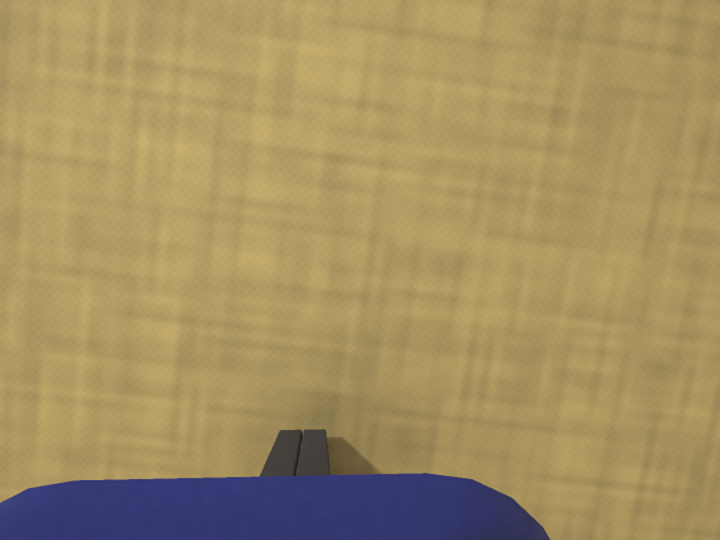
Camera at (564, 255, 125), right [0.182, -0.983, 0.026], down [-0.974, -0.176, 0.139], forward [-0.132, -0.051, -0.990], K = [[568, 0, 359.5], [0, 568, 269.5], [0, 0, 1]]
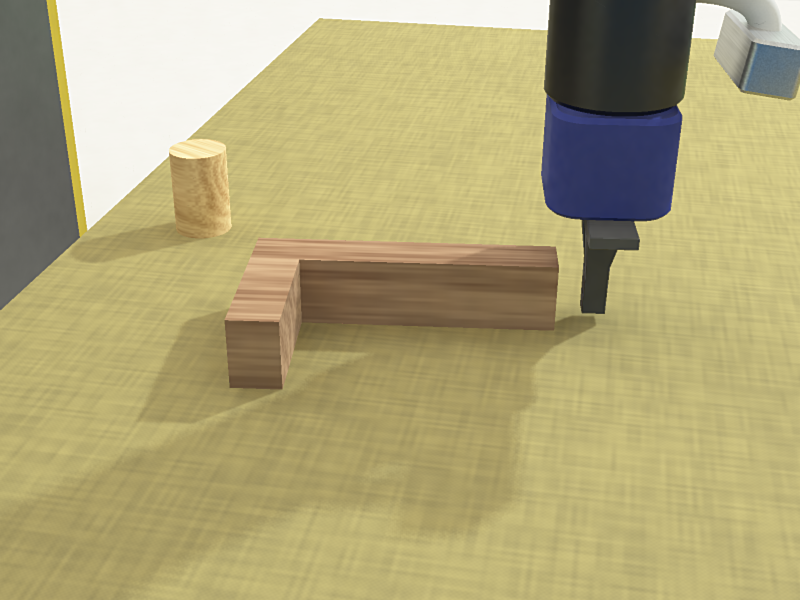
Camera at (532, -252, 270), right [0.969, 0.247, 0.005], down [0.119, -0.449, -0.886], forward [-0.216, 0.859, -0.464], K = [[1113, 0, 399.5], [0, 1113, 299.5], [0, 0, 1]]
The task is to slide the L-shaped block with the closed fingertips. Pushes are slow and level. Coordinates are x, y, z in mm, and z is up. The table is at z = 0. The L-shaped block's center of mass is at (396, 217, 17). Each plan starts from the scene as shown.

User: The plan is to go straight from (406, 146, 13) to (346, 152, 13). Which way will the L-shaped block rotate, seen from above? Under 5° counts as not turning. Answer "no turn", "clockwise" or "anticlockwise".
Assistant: clockwise

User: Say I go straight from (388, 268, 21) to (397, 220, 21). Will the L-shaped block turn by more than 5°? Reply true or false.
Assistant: false

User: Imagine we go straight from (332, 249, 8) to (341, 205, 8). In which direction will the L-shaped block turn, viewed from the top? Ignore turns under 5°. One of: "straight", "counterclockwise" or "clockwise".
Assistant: counterclockwise

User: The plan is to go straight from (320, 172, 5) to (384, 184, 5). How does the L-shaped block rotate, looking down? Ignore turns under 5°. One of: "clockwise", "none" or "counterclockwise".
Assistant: counterclockwise

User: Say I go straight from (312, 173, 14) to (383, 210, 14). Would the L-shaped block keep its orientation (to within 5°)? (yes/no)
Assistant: yes

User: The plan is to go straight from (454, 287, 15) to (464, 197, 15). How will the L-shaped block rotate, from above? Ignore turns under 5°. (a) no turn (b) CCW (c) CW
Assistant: c

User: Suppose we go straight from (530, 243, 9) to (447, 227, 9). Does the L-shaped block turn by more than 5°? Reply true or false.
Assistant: false

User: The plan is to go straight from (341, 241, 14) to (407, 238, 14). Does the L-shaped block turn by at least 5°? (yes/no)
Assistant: no

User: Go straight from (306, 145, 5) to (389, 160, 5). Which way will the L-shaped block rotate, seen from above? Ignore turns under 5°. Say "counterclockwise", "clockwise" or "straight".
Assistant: counterclockwise

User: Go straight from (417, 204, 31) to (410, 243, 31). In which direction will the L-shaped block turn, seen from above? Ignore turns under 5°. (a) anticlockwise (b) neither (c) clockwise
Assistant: a

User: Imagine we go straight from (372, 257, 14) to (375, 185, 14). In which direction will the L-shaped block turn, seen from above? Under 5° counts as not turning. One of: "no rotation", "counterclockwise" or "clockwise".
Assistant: counterclockwise
